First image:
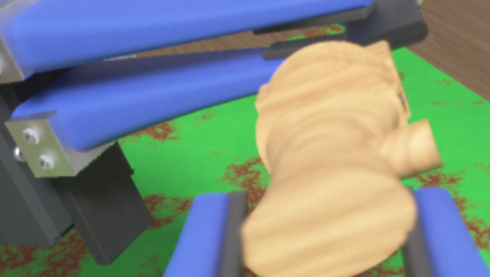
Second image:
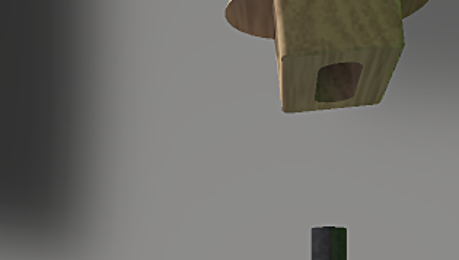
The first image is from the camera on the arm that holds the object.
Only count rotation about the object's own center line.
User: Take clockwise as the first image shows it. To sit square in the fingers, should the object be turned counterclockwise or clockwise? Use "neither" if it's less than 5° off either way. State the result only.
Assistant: Clockwise
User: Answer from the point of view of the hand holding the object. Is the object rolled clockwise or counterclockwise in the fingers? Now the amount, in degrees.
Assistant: 20° counterclockwise
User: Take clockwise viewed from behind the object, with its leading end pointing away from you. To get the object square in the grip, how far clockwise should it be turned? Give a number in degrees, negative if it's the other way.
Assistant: 20
